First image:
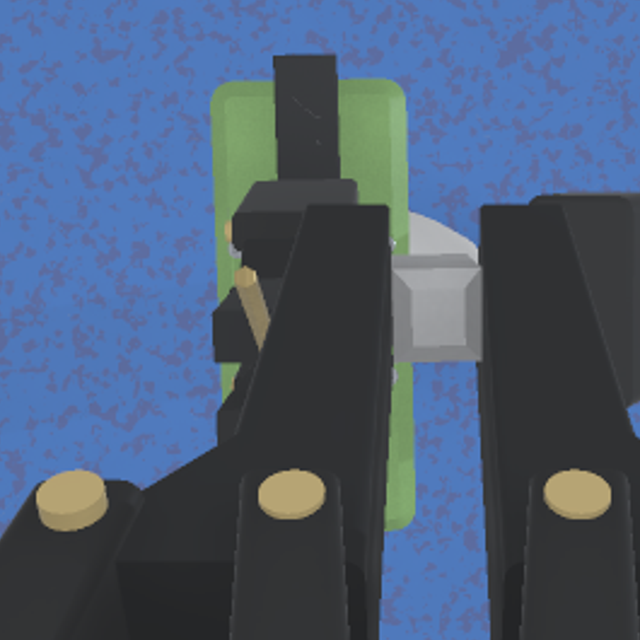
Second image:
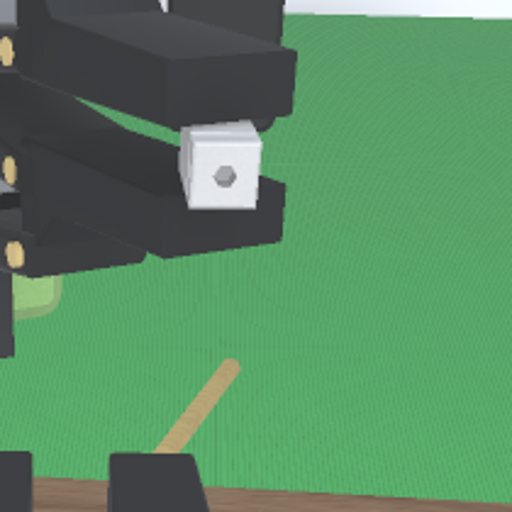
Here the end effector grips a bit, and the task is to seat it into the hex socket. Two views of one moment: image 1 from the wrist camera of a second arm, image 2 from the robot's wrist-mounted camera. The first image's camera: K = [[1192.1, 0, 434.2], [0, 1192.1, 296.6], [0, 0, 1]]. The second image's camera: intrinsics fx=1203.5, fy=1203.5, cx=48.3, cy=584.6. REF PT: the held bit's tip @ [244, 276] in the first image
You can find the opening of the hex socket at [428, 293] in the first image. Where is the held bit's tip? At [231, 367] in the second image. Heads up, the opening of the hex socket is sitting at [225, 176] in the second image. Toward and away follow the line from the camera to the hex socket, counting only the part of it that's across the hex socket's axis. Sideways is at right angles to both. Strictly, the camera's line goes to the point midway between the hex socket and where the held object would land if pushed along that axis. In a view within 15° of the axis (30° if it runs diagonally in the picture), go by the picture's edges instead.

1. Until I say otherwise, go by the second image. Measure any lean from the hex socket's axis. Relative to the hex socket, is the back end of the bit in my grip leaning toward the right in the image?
No
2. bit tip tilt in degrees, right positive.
21.1
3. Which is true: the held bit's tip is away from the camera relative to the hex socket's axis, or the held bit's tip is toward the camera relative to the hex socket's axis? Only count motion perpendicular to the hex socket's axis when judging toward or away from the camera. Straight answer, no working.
away
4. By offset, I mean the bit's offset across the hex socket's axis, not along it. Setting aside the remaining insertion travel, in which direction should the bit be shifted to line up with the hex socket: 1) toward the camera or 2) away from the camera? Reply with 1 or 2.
1
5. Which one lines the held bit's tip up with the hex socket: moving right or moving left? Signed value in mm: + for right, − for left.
6.8
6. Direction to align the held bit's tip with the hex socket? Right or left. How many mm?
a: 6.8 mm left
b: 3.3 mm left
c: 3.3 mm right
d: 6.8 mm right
d
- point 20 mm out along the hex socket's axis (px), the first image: [423, 279]
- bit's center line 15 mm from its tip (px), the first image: [255, 309]
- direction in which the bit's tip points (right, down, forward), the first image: [0.05, -0.29, -0.96]
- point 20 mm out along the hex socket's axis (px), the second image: [241, 219]
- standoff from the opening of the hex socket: 12.1 mm
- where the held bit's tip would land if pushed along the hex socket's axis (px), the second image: [222, 334]
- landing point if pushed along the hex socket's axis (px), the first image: [233, 285]
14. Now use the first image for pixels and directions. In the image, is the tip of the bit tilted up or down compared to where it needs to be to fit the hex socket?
up
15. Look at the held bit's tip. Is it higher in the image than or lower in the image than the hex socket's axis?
higher
